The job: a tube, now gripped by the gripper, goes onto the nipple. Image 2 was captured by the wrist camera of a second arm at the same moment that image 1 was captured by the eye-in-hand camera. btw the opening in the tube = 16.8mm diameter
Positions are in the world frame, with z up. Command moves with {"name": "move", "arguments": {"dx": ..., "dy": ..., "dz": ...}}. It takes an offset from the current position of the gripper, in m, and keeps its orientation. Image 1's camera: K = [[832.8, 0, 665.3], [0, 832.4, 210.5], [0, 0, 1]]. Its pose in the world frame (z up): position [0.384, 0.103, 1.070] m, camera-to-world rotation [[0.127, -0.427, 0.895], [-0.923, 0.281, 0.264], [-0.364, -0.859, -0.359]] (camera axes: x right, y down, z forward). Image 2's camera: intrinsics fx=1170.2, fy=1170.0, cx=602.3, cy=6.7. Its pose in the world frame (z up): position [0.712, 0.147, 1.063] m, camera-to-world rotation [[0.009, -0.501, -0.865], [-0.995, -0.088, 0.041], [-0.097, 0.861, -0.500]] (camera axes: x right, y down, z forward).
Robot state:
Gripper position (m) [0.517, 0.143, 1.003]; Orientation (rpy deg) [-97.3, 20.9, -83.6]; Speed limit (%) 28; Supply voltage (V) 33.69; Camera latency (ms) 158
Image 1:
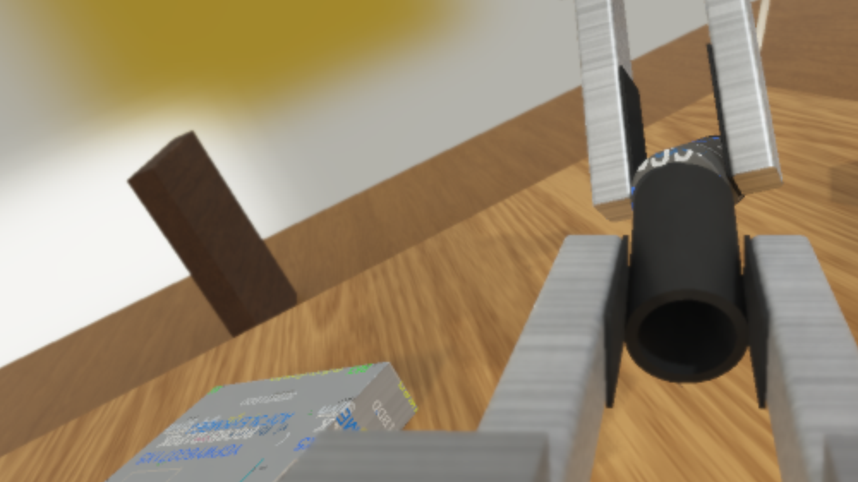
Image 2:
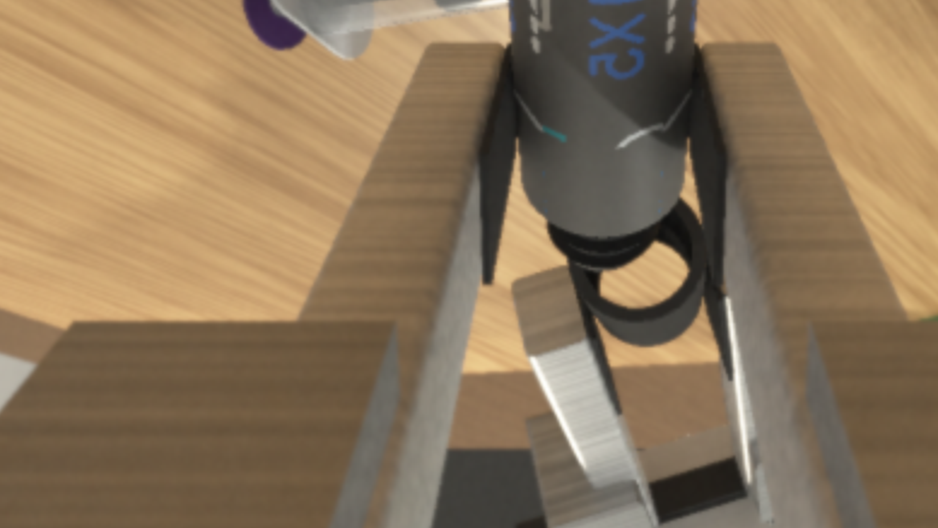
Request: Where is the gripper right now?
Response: [0.517, 0.143, 1.003]
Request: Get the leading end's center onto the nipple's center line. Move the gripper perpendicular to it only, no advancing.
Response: {"name": "move", "arguments": {"dx": 0.000, "dy": 0.005, "dz": 0.001}}
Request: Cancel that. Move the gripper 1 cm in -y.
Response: {"name": "move", "arguments": {"dx": 0.000, "dy": -0.010, "dz": 0.000}}
